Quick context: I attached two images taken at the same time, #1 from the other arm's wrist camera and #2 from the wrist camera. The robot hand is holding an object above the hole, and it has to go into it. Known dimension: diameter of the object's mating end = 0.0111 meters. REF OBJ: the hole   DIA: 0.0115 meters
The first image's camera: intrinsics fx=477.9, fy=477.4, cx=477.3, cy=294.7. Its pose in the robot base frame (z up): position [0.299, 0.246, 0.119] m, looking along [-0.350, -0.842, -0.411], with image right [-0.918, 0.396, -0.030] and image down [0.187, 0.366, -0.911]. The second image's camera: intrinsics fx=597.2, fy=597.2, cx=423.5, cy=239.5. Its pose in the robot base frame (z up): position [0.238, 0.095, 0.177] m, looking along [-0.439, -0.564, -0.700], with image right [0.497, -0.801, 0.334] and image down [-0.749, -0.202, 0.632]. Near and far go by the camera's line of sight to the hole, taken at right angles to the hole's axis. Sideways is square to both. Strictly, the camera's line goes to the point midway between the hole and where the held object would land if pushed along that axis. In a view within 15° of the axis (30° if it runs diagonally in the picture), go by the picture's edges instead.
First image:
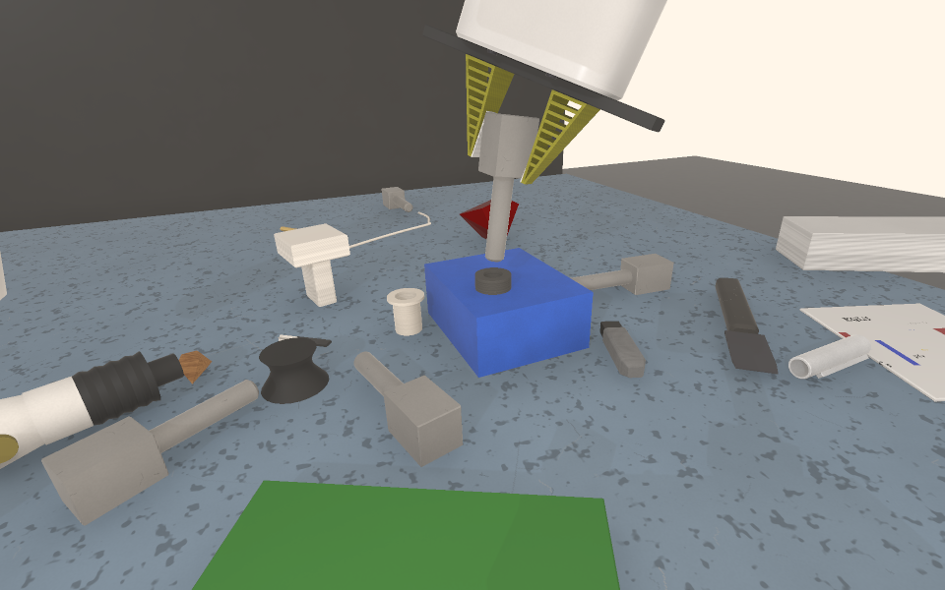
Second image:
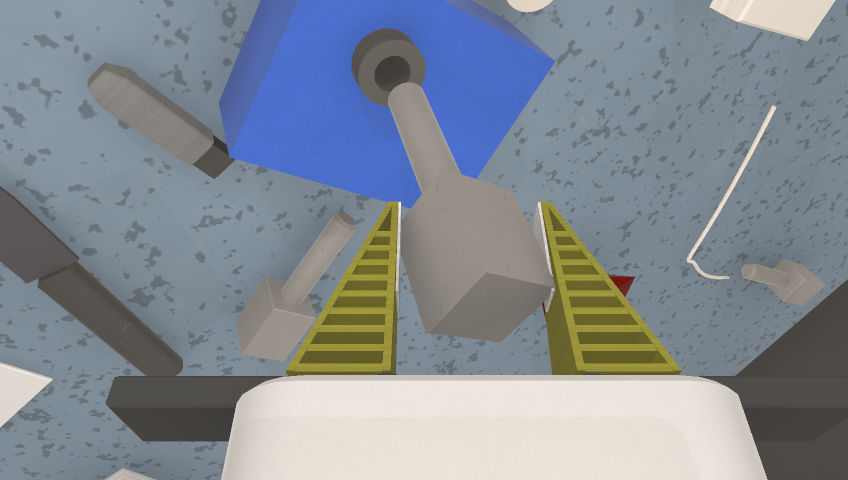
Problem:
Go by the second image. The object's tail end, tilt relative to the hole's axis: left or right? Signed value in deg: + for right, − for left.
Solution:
-7

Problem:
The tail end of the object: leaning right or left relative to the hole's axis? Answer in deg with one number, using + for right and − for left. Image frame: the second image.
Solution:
-7

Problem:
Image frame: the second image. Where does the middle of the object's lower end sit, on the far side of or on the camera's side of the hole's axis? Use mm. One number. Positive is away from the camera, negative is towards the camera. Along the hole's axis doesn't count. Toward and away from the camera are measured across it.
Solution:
+3.9

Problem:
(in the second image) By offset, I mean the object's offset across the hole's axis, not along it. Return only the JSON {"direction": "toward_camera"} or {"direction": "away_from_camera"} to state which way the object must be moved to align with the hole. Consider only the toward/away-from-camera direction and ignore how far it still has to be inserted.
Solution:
{"direction": "toward_camera"}

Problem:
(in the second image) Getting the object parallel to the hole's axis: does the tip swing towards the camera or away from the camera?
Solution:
Away

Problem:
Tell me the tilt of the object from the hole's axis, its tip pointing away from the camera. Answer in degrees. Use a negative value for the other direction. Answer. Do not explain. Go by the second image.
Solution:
-4
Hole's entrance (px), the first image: (493, 274)
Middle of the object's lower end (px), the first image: (494, 259)
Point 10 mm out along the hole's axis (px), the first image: (492, 257)
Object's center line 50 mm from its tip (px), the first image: (504, 172)
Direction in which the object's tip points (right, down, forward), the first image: [-0.10, 0.93, 0.36]
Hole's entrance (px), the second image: (392, 74)
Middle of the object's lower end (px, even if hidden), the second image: (405, 95)
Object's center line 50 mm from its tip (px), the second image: (453, 214)
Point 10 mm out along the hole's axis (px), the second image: (402, 89)
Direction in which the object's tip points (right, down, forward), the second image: [-0.26, -0.73, 0.63]
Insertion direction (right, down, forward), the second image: [-0.33, -0.63, 0.70]
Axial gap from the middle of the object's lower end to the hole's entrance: 7.4 mm
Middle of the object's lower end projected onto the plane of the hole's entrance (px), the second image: (397, 84)
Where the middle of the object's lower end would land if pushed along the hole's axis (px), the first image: (494, 271)
